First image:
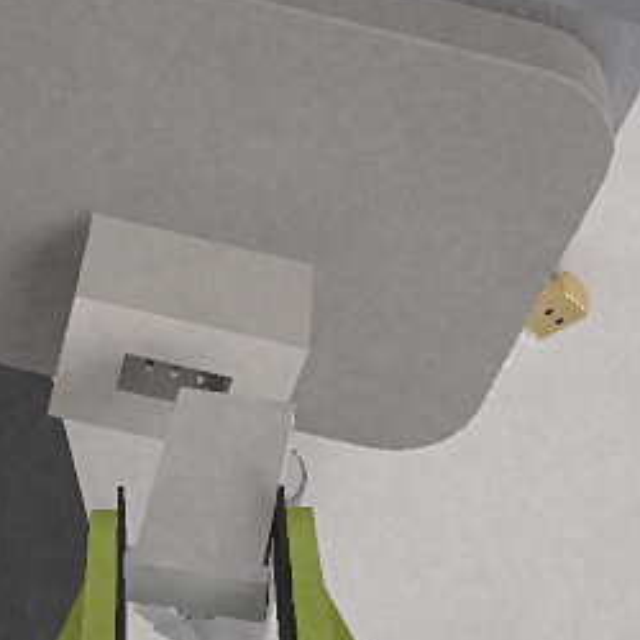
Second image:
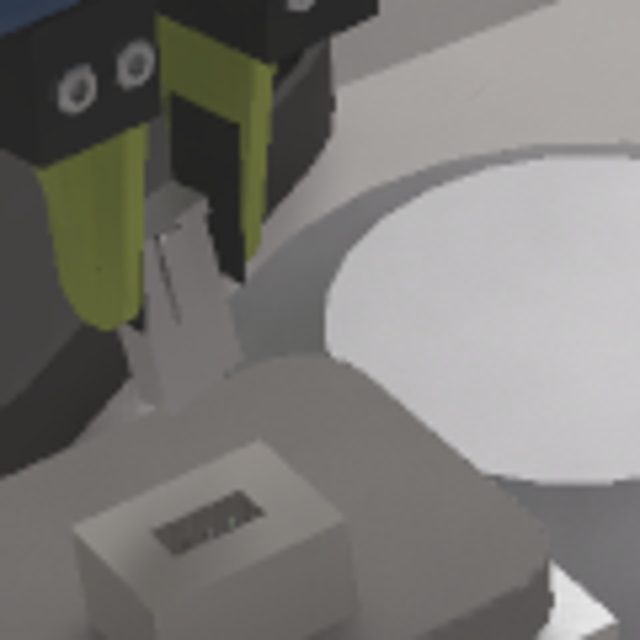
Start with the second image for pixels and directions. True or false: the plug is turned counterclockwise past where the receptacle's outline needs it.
True

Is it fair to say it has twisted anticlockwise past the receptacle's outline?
Yes

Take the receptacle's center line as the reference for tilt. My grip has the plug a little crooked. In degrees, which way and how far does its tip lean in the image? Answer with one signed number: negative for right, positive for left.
-5.0°

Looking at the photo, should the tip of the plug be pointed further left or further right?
It should be pointed further left.

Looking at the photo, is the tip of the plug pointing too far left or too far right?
It's pointing too far right.

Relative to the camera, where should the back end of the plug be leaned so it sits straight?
Away from the camera

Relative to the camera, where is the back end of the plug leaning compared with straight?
Toward the camera

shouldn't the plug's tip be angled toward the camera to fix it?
yes

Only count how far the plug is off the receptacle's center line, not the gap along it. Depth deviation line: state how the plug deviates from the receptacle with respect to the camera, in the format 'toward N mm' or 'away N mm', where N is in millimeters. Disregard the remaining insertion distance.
away 11.9 mm
